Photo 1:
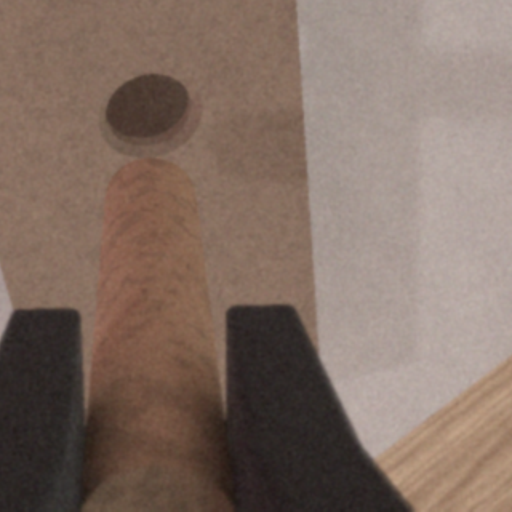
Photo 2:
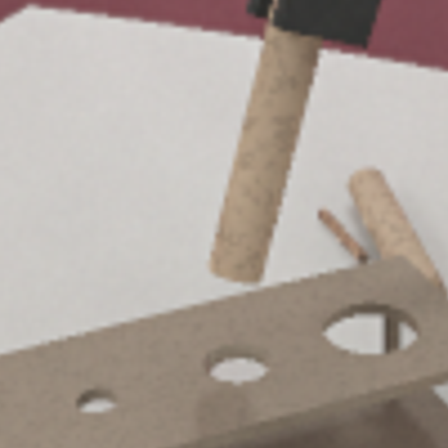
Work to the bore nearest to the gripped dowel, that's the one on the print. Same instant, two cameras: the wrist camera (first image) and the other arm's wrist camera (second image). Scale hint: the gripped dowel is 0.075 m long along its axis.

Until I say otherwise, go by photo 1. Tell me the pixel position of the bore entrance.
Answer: [150, 115]
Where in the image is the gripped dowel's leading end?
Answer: [150, 200]
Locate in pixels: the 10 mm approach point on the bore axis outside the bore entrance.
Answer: [162, 153]
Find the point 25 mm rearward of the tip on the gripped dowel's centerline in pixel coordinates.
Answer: [152, 274]
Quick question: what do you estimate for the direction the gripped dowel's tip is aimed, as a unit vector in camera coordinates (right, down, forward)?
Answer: [0.03, -0.30, 0.95]
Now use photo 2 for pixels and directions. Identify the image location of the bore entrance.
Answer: [238, 362]
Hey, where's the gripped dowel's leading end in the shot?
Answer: [234, 274]
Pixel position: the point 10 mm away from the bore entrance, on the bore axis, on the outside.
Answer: [237, 327]
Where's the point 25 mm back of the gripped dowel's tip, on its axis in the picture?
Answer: [259, 172]
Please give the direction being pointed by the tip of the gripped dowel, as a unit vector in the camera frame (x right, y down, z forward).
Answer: [-0.24, 0.88, 0.42]
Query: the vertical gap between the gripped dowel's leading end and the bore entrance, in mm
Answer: 22.0 mm
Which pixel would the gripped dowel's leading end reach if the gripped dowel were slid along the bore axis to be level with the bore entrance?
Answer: [237, 352]
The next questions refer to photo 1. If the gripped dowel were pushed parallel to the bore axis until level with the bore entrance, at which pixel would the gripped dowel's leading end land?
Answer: [124, 113]
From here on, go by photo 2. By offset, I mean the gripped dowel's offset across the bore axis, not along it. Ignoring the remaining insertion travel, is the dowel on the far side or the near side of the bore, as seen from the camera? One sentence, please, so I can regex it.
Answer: It is on the far side.
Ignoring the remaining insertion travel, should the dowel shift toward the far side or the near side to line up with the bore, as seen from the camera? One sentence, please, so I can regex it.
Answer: It should shift toward the near side.
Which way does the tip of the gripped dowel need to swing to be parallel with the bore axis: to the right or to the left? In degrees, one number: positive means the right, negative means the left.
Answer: 15.5
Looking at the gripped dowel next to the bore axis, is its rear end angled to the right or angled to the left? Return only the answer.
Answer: right
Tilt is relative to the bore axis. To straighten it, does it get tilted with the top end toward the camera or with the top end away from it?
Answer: Top toward
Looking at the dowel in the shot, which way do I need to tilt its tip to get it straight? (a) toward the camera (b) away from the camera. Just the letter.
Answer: b
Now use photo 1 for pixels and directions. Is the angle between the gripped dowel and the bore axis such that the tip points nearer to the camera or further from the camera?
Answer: further
